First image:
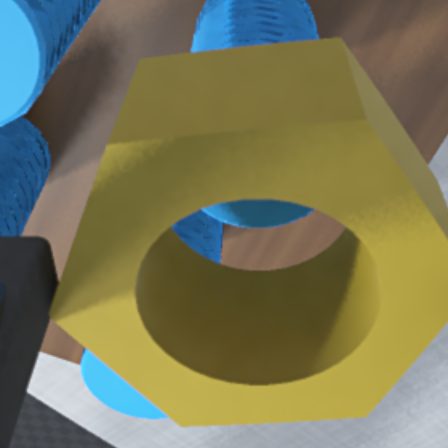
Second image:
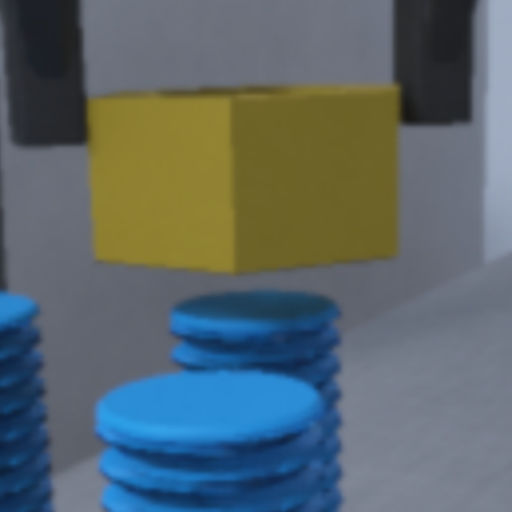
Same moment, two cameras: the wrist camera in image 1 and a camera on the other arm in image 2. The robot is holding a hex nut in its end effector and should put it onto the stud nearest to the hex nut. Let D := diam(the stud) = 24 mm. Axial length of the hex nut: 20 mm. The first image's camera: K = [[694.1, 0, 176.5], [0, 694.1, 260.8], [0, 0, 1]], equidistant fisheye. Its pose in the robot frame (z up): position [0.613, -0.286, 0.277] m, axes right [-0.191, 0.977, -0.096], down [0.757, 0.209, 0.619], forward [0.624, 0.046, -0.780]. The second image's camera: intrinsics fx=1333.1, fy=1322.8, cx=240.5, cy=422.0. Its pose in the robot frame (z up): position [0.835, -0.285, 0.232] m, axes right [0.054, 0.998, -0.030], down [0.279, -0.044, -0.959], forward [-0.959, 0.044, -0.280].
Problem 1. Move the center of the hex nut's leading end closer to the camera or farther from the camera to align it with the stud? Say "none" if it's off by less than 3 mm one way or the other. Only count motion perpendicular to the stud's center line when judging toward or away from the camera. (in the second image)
none
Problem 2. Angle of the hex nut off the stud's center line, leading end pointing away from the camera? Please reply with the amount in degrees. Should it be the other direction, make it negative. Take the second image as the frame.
0
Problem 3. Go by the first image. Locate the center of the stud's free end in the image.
[257, 160]
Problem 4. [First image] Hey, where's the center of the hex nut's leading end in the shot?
[258, 192]
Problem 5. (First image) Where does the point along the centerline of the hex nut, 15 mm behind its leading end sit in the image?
[258, 268]
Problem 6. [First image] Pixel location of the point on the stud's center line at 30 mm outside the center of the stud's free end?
[257, 314]
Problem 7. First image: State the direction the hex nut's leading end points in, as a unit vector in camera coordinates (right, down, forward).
[0.10, -0.62, 0.78]
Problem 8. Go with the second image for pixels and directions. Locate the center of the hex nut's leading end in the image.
[253, 246]
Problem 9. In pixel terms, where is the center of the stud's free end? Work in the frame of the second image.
[254, 305]
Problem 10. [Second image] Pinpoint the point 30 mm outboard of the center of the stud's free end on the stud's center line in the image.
[248, 78]
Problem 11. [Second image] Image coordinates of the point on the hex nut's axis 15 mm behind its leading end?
[250, 133]
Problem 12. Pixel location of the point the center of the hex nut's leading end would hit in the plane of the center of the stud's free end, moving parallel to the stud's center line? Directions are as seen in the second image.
[254, 304]
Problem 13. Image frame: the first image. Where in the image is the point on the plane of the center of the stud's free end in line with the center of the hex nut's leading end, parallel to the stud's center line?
[258, 160]
